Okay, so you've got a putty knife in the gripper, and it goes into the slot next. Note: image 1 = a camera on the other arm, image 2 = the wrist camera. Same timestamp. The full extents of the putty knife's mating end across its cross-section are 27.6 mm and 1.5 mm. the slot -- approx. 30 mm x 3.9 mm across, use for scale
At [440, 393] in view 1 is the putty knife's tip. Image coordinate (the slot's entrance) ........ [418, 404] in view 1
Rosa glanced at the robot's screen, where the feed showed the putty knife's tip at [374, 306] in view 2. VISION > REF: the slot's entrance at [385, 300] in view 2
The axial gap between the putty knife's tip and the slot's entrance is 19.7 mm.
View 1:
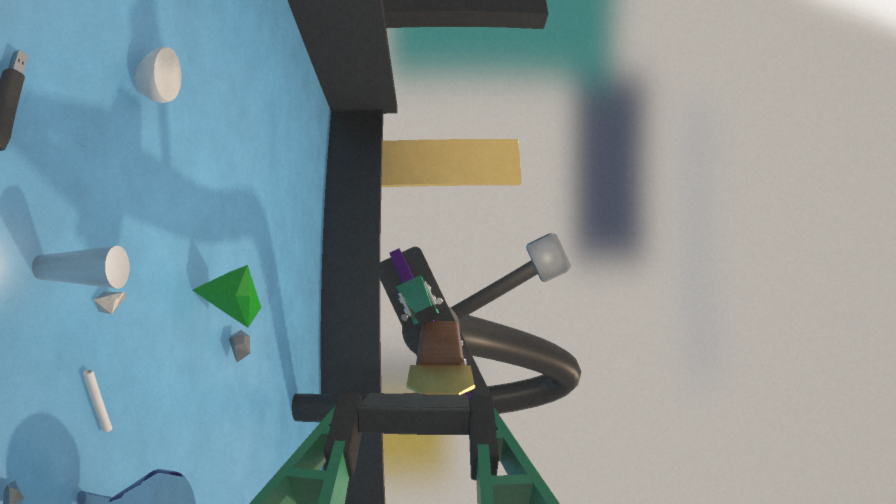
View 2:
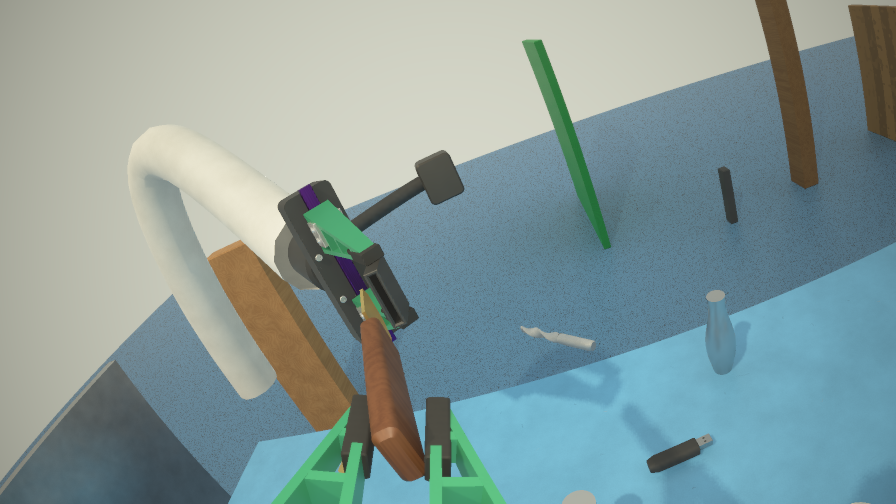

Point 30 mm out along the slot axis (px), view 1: [423, 388]
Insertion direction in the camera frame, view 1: [0.01, -0.10, -1.00]
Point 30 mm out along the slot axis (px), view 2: [379, 330]
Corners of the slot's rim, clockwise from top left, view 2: [368, 277], [375, 274], [402, 322], [395, 324]
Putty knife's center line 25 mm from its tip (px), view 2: [378, 330]
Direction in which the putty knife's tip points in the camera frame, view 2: [-0.22, -0.29, 0.93]
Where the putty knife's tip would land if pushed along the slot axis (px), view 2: [378, 288]
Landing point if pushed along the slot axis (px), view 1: [439, 405]
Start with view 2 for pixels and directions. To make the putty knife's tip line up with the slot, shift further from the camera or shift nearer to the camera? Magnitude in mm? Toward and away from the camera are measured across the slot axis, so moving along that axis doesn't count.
5.7 mm further
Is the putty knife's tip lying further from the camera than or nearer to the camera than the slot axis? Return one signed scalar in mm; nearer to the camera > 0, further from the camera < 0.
+5.7
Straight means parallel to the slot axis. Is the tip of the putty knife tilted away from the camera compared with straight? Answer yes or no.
yes
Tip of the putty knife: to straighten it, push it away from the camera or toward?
Toward
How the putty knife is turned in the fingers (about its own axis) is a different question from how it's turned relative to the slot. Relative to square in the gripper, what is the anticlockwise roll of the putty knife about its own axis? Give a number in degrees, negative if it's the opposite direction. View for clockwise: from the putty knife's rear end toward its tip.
+27
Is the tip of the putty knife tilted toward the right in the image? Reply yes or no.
no
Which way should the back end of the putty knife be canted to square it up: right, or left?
It should be canted left.
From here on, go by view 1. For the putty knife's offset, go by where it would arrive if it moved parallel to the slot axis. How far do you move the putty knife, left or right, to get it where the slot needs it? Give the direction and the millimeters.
7.3 mm left
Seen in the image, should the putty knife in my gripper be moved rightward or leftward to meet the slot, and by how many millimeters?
Leftward, 7.3 mm
